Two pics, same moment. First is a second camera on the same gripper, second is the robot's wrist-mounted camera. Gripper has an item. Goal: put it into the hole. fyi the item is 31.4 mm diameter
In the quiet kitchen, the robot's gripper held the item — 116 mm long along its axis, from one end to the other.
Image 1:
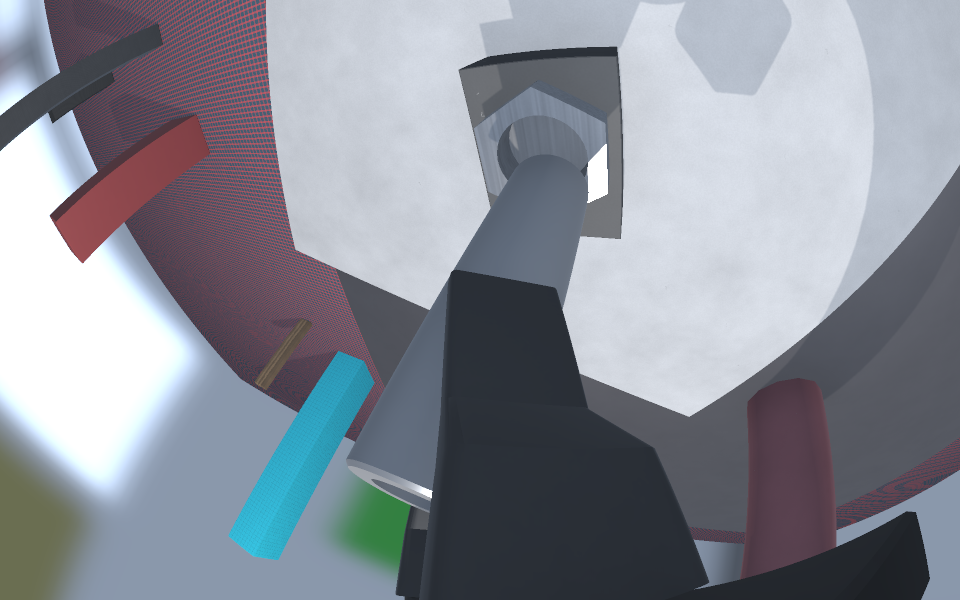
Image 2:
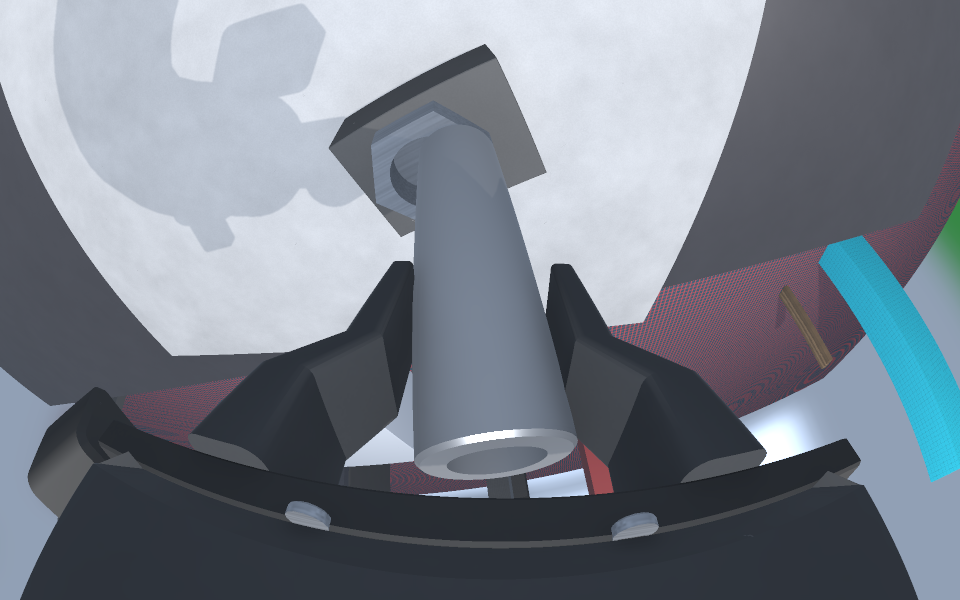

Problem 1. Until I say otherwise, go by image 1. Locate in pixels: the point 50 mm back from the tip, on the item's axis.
(515, 273)
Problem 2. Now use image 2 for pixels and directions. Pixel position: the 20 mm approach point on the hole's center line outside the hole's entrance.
(431, 199)
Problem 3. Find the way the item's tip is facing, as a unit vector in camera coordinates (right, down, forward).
[-0.11, -0.76, 0.65]
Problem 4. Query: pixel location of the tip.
(457, 159)
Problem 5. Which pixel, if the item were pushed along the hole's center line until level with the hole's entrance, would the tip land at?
(457, 157)
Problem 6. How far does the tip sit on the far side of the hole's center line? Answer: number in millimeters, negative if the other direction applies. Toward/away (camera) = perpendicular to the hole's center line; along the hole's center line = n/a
-7
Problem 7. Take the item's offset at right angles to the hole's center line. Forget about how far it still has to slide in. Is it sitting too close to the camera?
Yes
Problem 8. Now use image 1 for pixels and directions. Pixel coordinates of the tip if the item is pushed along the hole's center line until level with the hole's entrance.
(549, 188)
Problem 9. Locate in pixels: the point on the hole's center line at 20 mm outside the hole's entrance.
(529, 182)
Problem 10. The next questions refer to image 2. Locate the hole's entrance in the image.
(431, 174)
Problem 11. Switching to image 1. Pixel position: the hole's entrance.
(541, 159)
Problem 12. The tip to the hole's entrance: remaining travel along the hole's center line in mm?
2 mm
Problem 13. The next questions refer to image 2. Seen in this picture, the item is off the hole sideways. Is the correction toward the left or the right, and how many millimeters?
Toward the left, 11 mm
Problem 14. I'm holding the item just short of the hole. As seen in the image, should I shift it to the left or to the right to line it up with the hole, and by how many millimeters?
To the left, 11 mm
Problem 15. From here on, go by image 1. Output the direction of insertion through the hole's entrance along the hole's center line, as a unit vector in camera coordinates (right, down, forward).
[0.34, -0.70, 0.63]
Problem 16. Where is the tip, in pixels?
(548, 191)
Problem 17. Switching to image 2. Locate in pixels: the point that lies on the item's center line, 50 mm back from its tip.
(467, 235)
